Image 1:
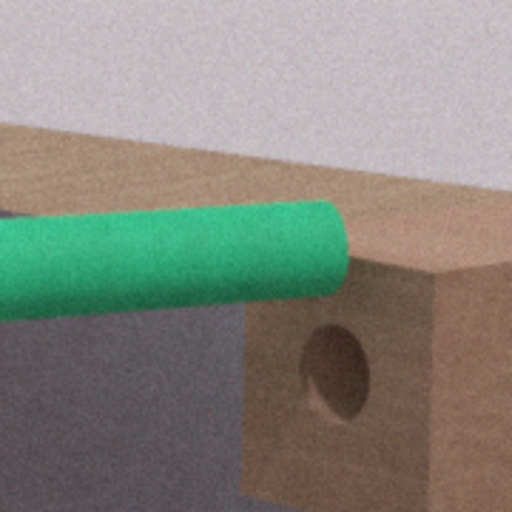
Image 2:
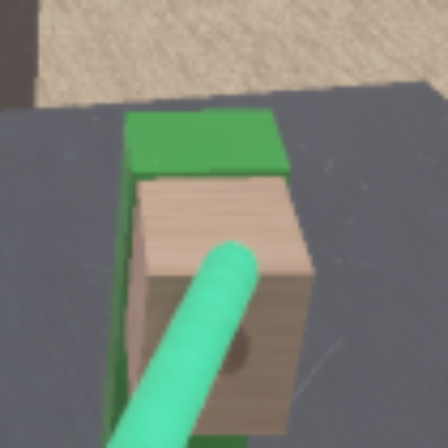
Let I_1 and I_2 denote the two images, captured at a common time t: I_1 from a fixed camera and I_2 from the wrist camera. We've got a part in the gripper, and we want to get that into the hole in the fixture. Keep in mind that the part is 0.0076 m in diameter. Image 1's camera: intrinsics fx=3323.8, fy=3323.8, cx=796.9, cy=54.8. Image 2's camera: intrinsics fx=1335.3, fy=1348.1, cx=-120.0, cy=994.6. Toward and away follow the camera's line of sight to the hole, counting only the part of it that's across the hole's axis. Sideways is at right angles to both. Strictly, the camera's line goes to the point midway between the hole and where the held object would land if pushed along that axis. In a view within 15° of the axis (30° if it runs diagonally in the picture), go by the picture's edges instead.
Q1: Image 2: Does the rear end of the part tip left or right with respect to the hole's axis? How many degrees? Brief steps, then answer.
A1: Tip at (229, 273)
30 mm back along its center line: (182, 371)
If it were straight, that would be at (250, 374)
The difference has a component of 66.4 px left
At about 9.16 px/mm, that's 66.4 / 9.16 = 7.2 mm
Its rear end leans asin(7.2 / 30) = 14° that way, so its tip points right
Answer: left, 14 degrees

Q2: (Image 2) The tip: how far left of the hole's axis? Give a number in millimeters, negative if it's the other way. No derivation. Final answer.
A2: -3.0

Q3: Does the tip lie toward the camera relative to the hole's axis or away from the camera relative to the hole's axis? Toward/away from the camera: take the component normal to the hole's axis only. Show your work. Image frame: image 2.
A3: Image 2: tip at (229, 273), hole at (219, 350)
Image 1: tip at (325, 247), hole at (334, 374)
Let g be the gap along the axis, d the offset away from image 2's camera, and s the offset to the right in image 2
s ≈ 3.0 mm
In image 2 it looks -8.5 mm out along the axis: 0.4 g + 0.92 d - 0.02 s = -8.5
In image 1 it looks -0.9 mm out along the axis: 0.74 g - 0.03 d - 0.68 s = -0.9
Solving: g = 1.1 mm, d = -9.7 mm
Answer: toward
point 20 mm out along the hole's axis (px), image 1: (138, 409)
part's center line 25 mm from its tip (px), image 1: (26, 268)
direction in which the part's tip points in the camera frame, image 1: [0.80, -0.03, 0.59]
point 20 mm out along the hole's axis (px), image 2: (232, 418)
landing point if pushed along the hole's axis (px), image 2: (228, 270)
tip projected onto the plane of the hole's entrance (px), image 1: (335, 246)

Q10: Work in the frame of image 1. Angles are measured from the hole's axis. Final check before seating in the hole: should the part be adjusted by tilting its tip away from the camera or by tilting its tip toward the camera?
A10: It should be adjusted by tilting its tip 14° away from the camera.

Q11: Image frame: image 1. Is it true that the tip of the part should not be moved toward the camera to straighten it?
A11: Yes
